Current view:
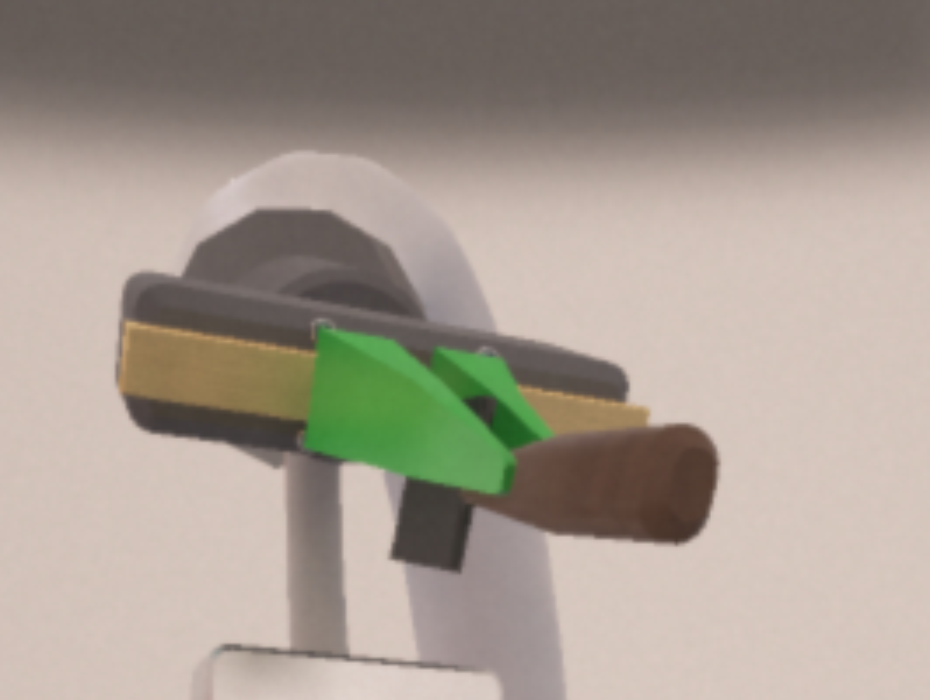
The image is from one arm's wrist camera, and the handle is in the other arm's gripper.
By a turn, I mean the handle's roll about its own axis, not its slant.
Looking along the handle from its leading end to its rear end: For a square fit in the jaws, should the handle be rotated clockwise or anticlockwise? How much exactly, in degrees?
Anticlockwise, 6°
